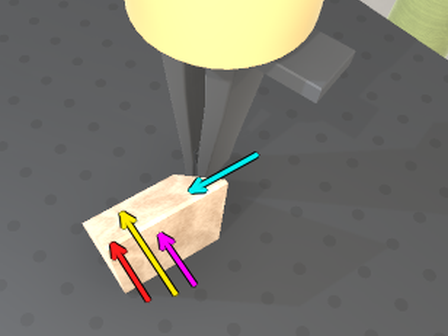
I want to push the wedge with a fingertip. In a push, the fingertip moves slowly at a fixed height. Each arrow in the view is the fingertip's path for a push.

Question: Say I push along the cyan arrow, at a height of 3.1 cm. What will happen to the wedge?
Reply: It slides along with almost no turn.
